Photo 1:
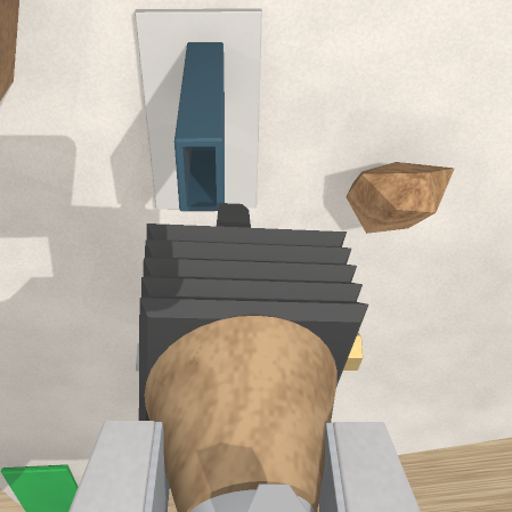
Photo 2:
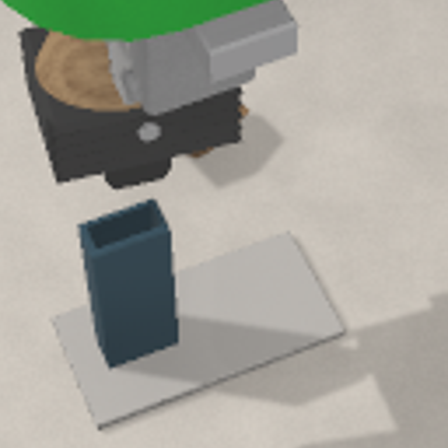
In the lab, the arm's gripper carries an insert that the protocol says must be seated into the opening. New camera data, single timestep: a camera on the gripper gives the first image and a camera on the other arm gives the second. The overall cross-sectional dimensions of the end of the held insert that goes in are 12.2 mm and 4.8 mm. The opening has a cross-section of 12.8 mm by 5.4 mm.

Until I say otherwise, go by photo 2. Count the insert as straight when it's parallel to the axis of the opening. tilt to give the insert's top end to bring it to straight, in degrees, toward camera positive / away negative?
+3°
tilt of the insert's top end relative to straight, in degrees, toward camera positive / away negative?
-3°
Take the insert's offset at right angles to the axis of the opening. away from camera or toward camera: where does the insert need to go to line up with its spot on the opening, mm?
toward camera, 6 mm
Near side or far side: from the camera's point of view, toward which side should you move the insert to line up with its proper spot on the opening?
Near side
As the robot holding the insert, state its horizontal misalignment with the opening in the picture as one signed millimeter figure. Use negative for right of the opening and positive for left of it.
-3 mm
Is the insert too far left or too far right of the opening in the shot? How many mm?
Right, 3 mm
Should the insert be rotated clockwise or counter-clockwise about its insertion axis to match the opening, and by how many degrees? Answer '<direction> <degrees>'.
counter-clockwise 6
